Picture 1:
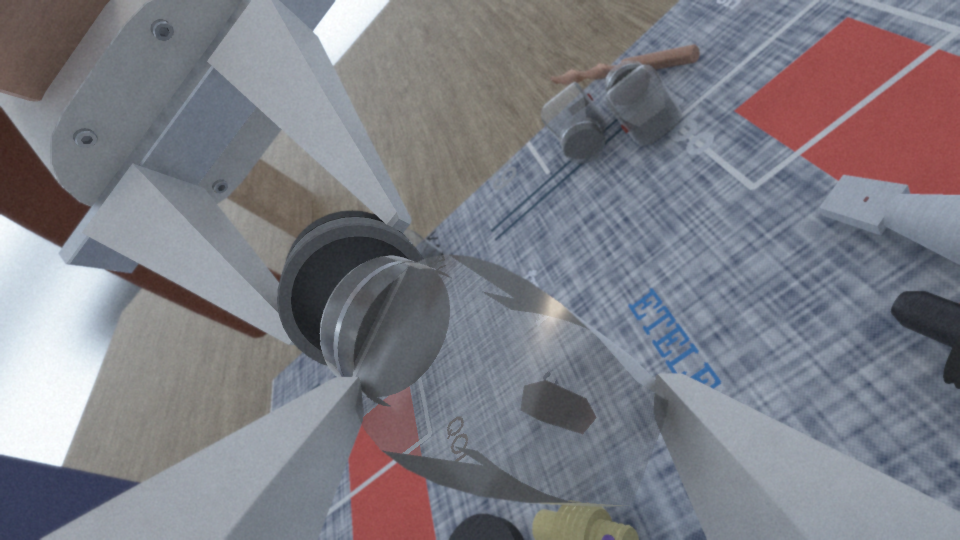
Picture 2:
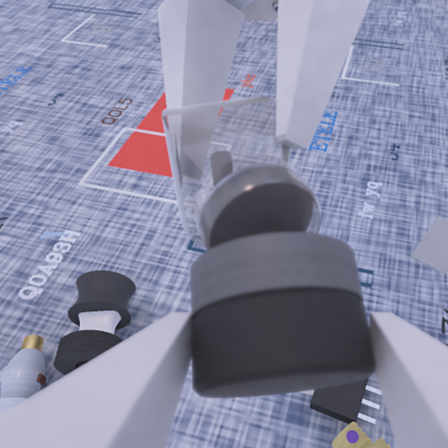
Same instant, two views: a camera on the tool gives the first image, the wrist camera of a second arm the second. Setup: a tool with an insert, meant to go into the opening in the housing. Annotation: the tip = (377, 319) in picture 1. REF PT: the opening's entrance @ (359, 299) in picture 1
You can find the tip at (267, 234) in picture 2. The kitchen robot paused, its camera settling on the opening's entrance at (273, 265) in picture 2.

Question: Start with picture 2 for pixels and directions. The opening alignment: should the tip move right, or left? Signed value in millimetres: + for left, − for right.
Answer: -0.5
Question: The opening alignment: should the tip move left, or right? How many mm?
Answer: right, 0.5 mm
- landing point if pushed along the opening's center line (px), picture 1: (373, 306)
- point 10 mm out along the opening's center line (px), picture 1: (362, 313)
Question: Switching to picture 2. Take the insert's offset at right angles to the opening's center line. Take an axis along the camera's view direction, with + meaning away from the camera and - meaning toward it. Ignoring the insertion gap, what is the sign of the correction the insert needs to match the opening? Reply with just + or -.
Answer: -
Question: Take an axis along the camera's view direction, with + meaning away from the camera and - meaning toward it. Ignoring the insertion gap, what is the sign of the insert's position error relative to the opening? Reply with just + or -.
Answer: +
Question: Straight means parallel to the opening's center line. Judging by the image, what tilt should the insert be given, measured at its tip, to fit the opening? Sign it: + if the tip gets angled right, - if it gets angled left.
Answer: -16°
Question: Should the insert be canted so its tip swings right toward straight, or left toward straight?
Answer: Left
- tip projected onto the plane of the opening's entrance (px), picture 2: (271, 271)
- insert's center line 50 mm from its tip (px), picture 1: (582, 422)
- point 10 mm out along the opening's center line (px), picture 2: (268, 223)
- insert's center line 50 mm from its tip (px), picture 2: (214, 143)
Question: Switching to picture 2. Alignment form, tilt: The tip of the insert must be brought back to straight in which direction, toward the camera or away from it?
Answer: The tip must be brought back 27° away from the camera.
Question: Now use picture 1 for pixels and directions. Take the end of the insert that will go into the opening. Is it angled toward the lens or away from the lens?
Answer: Toward the lens
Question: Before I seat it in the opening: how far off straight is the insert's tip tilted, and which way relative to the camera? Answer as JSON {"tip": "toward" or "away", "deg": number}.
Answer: {"tip": "toward", "deg": 12}
